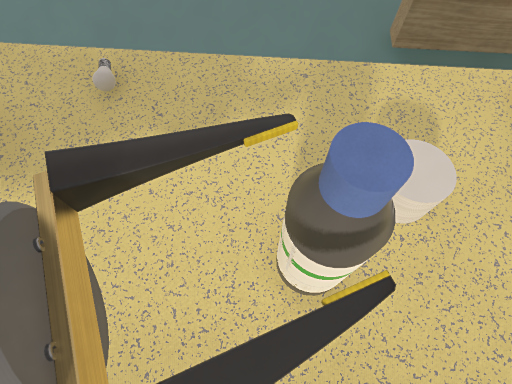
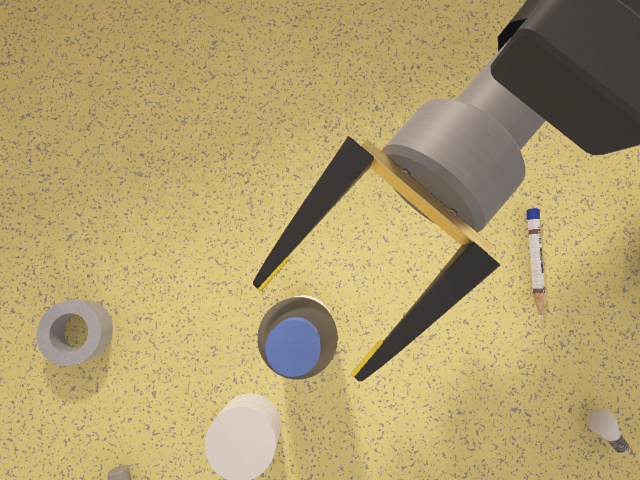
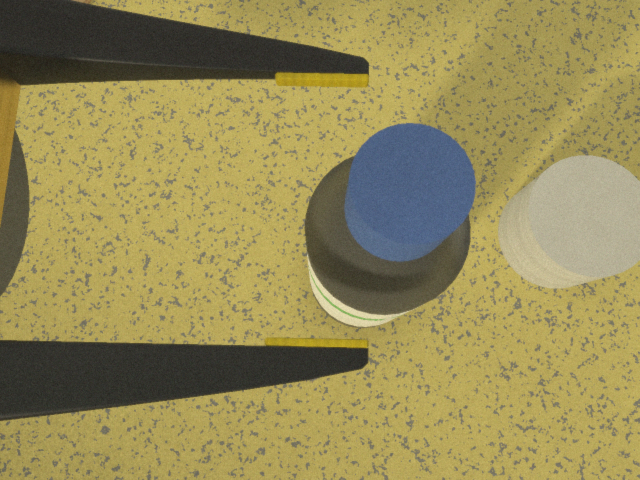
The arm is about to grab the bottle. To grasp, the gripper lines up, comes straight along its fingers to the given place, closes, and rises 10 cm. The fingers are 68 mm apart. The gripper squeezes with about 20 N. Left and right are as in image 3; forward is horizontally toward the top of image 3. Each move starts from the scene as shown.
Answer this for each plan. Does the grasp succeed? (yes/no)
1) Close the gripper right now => no
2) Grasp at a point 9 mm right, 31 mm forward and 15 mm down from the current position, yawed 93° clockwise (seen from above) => no
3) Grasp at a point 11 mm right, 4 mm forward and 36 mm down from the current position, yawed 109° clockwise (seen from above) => yes
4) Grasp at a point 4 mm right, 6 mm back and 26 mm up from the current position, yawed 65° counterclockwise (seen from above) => no
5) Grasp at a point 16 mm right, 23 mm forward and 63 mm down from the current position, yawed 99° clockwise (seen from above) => no
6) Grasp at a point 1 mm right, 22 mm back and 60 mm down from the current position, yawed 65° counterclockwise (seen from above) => no
